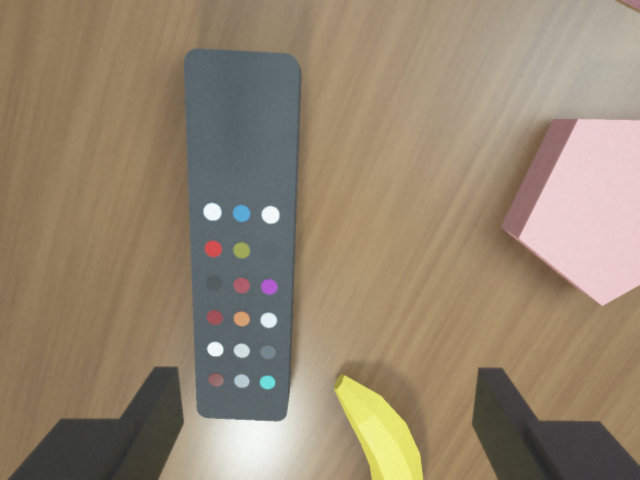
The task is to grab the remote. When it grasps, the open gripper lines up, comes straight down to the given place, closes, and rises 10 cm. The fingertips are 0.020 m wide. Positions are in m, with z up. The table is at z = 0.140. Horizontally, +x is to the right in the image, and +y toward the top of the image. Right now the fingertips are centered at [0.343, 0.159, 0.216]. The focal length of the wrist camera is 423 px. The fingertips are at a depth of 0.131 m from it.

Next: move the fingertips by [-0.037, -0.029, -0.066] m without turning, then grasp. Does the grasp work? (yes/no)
yes

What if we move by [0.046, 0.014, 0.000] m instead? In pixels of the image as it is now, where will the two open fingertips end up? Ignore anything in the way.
[331, 353] and [634, 354]

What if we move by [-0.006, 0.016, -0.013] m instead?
[171, 327] and [445, 328]

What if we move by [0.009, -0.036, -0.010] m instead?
[226, 461] and [478, 462]

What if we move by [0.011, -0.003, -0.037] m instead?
[240, 341] and [469, 341]

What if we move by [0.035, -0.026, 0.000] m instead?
[297, 461] and [574, 463]

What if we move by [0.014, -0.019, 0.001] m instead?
[230, 446] and [513, 448]

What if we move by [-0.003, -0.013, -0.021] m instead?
[194, 388] and [440, 389]

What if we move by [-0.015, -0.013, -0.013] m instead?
[155, 401] and [414, 402]
